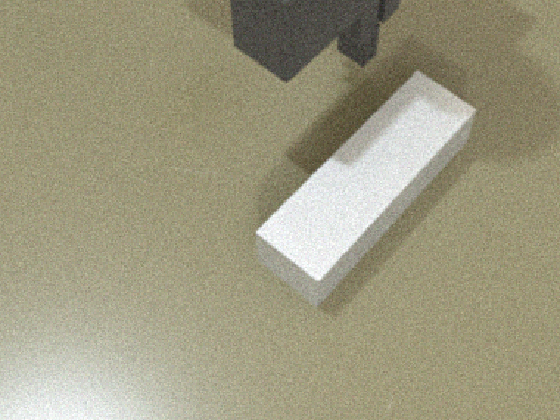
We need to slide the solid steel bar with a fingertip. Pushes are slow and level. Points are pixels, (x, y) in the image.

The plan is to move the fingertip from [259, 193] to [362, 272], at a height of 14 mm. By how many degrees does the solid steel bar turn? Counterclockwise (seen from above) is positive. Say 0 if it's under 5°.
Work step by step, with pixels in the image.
In the image, it goes mostly right.
The center of mass is at [369, 183].
The push's line passes below the center of mass.
Pushing right, below the center of mass, turns it counterclockwise.
Answer: 41
